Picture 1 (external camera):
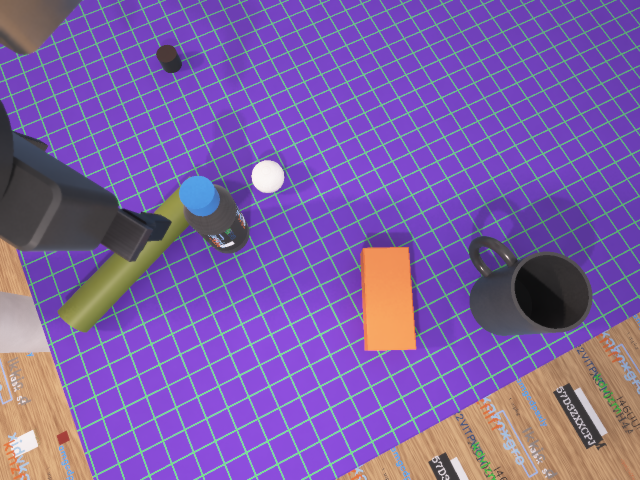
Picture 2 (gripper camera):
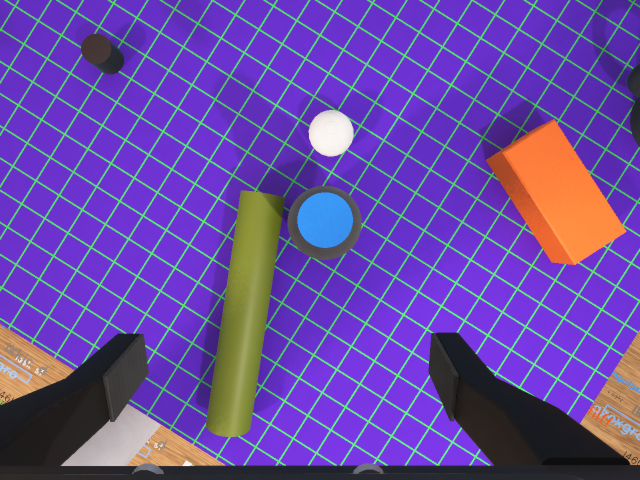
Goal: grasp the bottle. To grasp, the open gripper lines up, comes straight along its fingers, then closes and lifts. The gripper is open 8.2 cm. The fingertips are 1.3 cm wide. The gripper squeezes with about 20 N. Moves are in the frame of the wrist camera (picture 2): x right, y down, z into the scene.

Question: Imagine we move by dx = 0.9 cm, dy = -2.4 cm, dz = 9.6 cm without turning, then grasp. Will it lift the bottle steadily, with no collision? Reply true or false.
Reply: false

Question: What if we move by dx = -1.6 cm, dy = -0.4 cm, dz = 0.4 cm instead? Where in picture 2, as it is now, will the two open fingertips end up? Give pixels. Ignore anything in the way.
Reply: (99, 336) and (373, 335)

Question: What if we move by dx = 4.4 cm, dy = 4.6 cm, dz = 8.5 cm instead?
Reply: (307, 395) and (470, 395)

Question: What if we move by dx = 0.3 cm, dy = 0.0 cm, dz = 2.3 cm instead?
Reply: (183, 334) and (419, 334)

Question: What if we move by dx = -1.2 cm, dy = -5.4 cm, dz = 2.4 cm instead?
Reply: (143, 180) and (377, 179)

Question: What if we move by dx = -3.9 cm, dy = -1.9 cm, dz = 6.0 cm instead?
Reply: (117, 270) and (303, 269)

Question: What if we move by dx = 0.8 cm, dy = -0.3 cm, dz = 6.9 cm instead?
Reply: (227, 304) and (405, 303)
